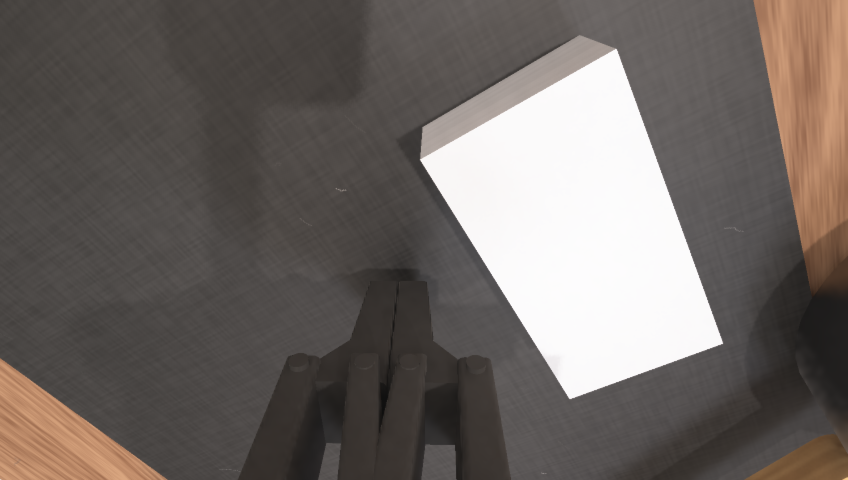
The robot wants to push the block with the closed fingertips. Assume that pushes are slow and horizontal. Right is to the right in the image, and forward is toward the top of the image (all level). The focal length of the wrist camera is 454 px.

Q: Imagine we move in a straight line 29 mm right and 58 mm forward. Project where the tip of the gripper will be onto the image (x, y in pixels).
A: (510, 124)

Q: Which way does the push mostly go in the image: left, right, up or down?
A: up

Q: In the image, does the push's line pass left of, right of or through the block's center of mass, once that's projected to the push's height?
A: Left of it

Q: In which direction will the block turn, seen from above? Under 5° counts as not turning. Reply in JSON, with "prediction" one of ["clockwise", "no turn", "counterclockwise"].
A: {"prediction": "clockwise"}
